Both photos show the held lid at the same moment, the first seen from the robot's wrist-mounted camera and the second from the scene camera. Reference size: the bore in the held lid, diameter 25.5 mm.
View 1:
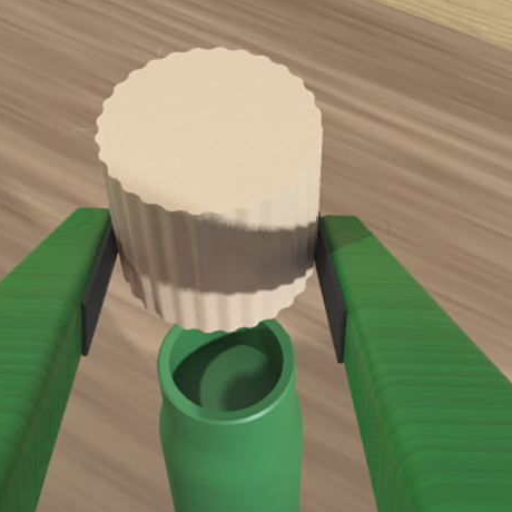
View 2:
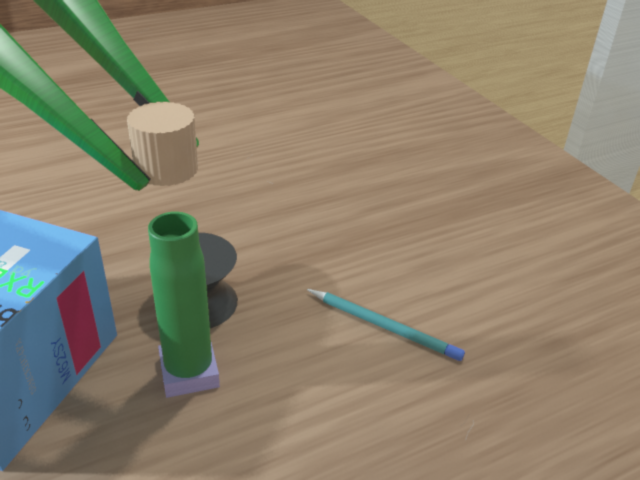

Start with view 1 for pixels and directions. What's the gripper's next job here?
It's lined up and straight, so guide it straight on.
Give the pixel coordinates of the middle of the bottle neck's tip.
(226, 360)
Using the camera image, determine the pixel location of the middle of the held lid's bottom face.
(218, 249)
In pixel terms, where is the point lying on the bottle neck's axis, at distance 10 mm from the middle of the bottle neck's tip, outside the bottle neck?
(224, 330)
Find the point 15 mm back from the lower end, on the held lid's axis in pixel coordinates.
(213, 186)
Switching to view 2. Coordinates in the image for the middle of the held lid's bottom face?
(166, 168)
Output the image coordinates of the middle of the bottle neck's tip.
(172, 225)
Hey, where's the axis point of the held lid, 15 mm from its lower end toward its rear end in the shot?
(163, 141)
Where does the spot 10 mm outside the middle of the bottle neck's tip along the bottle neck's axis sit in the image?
(170, 209)
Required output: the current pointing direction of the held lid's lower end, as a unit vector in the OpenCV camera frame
[-0.04, 0.79, 0.61]
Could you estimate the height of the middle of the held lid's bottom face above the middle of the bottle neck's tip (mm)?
33.8 mm
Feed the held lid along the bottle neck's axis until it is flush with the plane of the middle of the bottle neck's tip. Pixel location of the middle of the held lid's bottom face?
(172, 225)
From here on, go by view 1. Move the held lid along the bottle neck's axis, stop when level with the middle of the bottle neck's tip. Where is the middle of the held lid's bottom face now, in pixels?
(226, 359)
